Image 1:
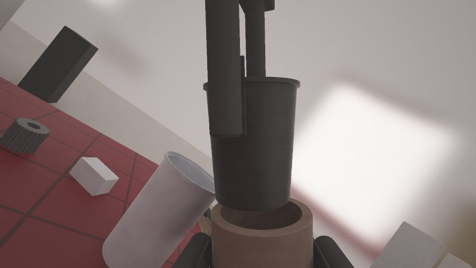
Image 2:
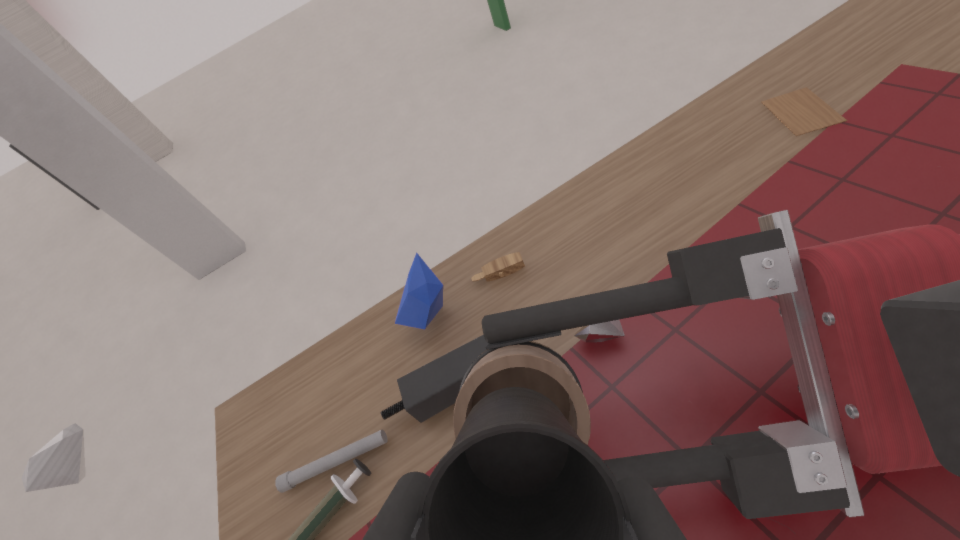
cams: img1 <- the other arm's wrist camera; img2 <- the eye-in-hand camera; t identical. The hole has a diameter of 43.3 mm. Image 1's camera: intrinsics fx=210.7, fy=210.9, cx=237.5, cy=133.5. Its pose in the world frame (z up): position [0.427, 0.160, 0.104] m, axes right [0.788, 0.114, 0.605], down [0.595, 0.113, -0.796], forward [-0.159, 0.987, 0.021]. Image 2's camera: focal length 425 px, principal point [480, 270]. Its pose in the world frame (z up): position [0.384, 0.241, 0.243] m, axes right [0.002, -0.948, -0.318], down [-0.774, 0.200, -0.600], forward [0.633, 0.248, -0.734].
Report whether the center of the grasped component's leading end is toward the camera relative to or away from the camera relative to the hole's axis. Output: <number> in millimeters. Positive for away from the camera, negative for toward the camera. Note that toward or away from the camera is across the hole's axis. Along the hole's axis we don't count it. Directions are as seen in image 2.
4.8
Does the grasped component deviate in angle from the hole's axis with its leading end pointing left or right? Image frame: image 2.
left
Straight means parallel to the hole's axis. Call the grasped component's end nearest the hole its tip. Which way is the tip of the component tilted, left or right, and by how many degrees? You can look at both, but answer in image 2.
Left, 2 degrees
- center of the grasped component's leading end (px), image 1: [252, 194]
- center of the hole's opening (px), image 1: [260, 209]
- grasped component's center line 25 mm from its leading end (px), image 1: [251, 150]
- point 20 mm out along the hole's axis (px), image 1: [259, 172]
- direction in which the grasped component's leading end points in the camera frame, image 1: [0.02, 1.00, 0.09]
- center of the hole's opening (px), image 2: [520, 423]
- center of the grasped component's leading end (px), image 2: [515, 442]
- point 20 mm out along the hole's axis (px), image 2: [521, 442]
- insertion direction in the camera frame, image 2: [0.09, 0.03, 1.00]
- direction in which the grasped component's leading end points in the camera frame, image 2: [0.06, 0.05, 1.00]
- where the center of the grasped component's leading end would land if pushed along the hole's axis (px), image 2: [516, 435]
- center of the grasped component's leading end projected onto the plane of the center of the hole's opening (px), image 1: [252, 207]
